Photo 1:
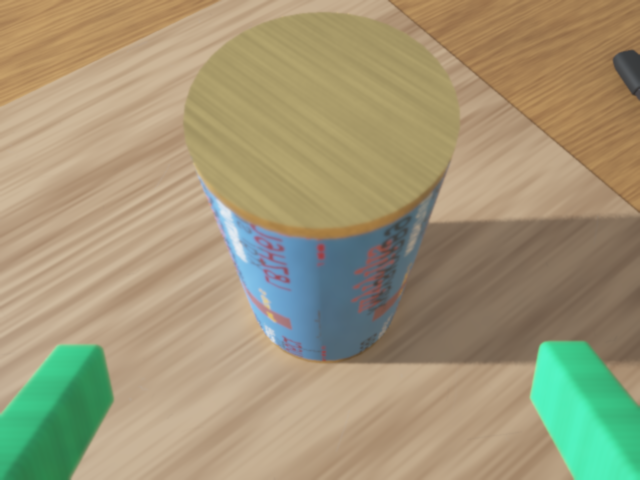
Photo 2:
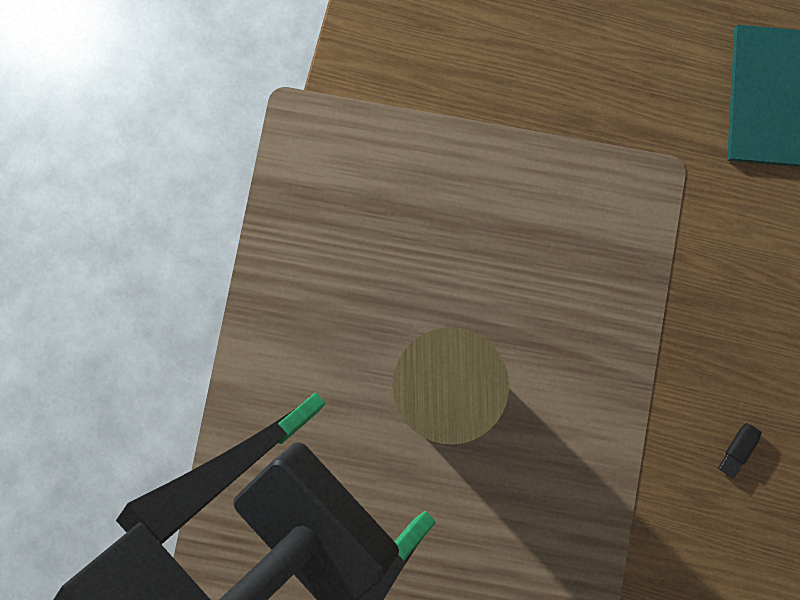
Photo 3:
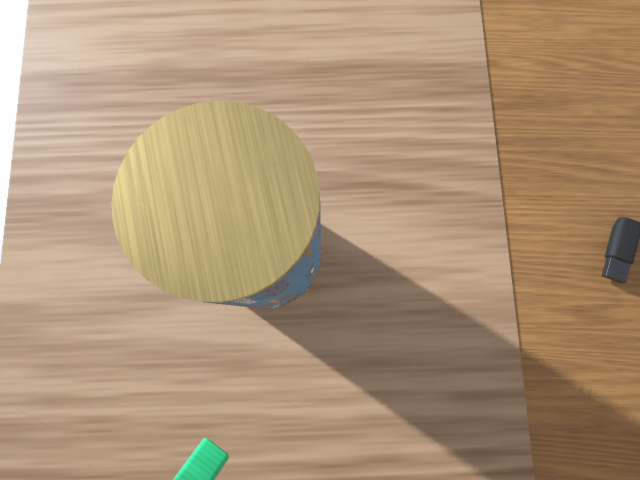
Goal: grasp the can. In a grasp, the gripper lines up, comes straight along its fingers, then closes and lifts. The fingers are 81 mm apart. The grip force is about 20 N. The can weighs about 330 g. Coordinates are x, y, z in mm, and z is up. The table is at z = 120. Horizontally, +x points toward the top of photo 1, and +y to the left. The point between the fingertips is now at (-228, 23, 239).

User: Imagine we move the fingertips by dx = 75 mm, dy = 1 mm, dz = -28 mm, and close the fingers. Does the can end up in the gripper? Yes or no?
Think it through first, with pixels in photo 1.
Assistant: Open fingertips: (186, 146) and (450, 143)
Their height above the table: 90 mm
Way in: clear.
The fingers overlap it by 55 mm from their tips.
Width at the pads: 65 mm
Once gripped, the pads press on it head-on.
Weight: about 330 g
Center of mass: (323, 227)
The pads can hold that.
Answer: Yes
